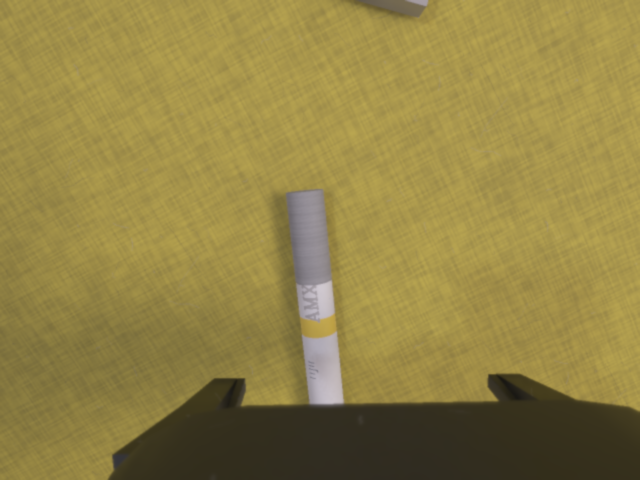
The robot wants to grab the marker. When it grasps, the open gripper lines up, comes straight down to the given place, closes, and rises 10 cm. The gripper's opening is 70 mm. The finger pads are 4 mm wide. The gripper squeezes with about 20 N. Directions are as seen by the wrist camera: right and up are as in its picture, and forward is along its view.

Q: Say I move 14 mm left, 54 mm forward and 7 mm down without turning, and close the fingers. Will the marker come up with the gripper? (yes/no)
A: no

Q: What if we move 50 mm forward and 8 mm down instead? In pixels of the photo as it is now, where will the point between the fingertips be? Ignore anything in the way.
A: [352, 359]

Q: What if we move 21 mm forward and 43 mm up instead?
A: [359, 234]

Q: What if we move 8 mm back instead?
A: [370, 392]
